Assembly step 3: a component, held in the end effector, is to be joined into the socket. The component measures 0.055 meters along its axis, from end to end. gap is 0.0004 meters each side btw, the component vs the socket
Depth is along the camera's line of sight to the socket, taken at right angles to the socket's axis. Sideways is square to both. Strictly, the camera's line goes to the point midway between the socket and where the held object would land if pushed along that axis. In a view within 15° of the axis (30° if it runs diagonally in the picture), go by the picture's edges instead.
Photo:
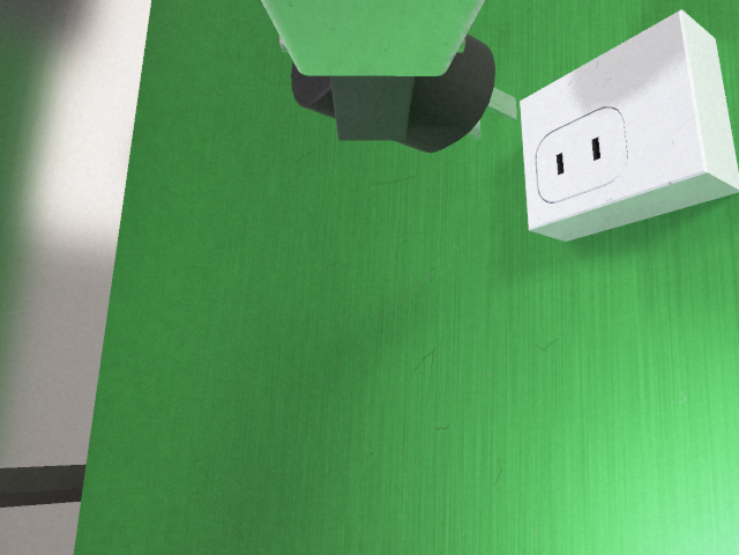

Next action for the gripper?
It's lined up and straight, so slide it straight in.
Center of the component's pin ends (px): [496, 120]
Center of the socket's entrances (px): [577, 156]
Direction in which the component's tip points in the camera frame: [0.81, 0.15, 0.57]
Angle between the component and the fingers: 54°
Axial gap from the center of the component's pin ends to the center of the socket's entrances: 36.8 mm
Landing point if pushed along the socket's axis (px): [576, 157]
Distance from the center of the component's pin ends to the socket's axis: 0.3 mm
